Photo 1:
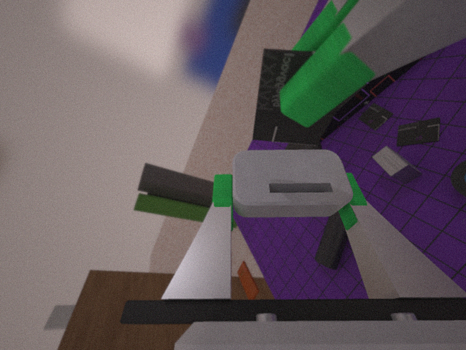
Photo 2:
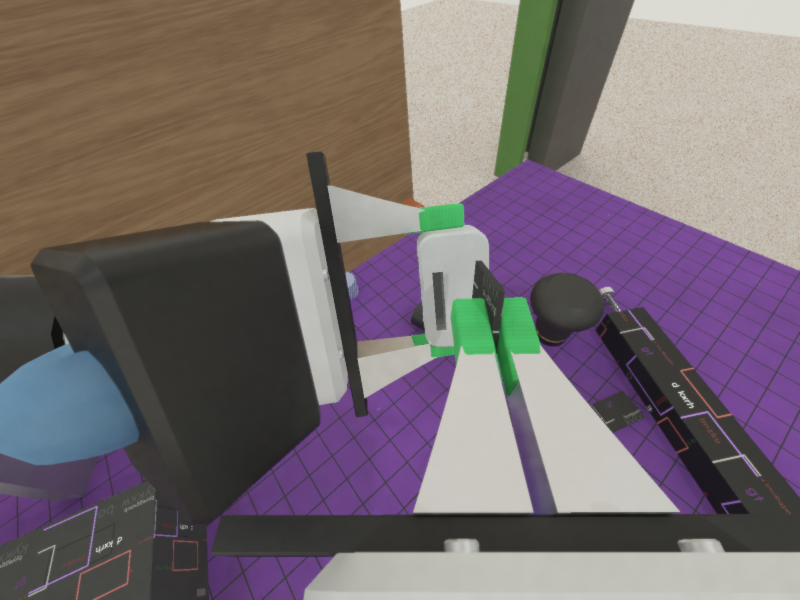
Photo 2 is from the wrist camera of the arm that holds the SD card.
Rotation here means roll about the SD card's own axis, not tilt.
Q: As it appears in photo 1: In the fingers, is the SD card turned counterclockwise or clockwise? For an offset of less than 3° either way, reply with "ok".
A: ok
